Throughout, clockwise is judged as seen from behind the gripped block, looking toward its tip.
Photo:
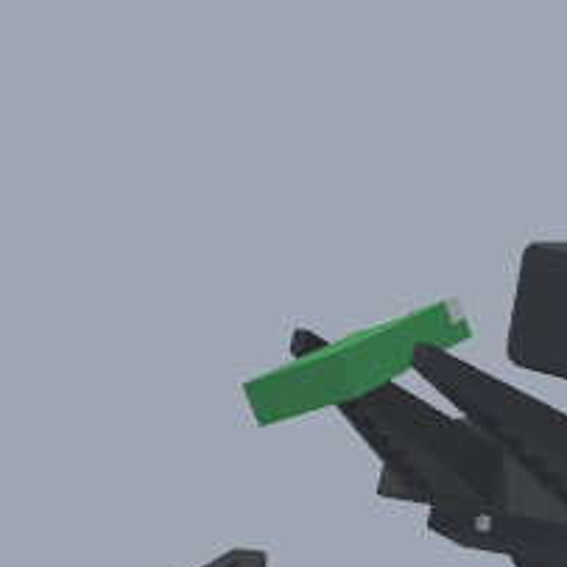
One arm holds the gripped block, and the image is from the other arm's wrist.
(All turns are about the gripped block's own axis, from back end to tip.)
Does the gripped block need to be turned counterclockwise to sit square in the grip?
Yes
